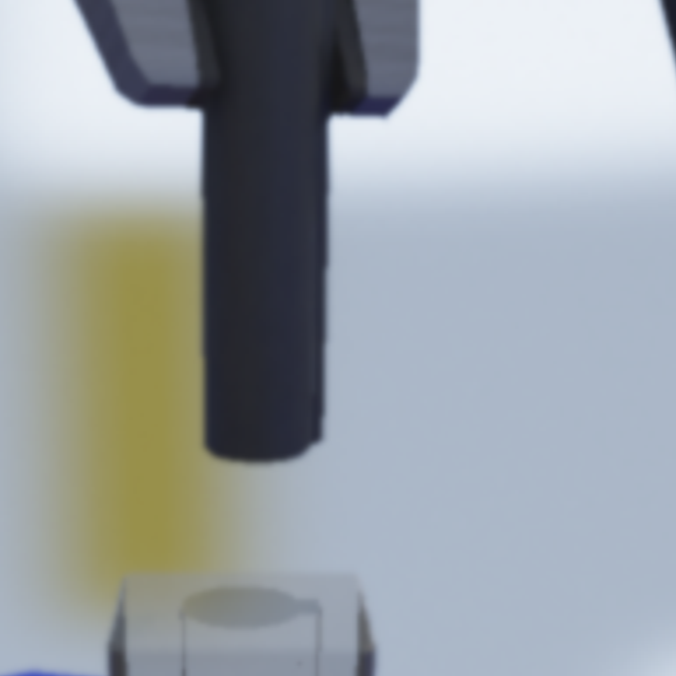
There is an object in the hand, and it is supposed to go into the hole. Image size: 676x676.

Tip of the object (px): (257, 451)
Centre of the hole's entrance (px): (241, 606)
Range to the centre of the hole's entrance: 12.2 cm
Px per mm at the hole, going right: 10.9
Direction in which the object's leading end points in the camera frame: [0.00, 0.93, 0.38]
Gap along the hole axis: 13.6 mm
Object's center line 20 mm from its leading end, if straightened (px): (258, 218)
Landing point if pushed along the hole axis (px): (256, 594)
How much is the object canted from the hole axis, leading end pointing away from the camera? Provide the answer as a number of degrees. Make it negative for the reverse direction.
0.0
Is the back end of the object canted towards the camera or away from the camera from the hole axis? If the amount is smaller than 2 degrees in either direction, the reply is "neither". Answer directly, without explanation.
neither
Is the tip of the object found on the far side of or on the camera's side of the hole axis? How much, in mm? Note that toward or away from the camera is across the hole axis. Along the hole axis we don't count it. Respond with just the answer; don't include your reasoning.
3.3 mm to the far side
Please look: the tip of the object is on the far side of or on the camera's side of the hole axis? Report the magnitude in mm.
3.3 mm to the far side
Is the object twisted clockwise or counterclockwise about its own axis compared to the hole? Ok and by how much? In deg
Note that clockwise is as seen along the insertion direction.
31.6 degrees counterclockwise
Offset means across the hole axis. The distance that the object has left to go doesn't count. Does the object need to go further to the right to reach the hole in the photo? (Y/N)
N
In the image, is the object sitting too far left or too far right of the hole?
Right
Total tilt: 0.0 degrees
